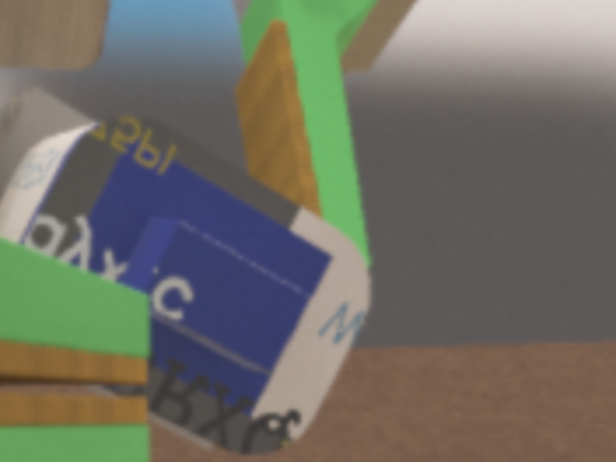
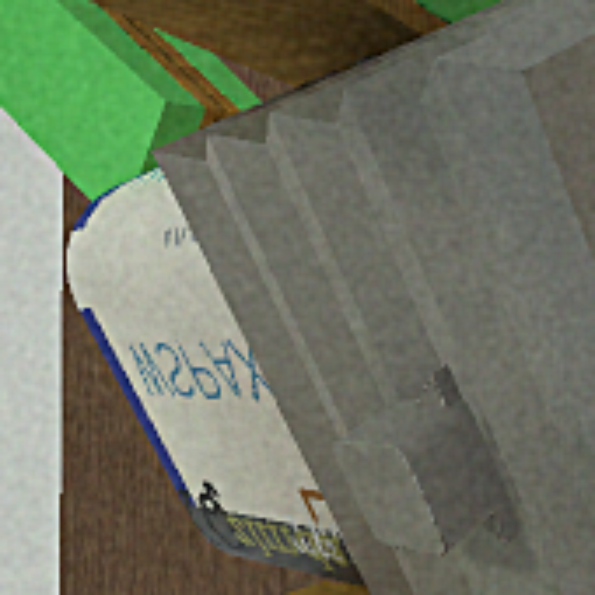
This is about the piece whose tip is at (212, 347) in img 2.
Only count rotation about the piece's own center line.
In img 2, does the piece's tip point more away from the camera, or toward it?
away
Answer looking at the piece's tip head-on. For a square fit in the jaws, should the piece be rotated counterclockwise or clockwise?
counterclockwise
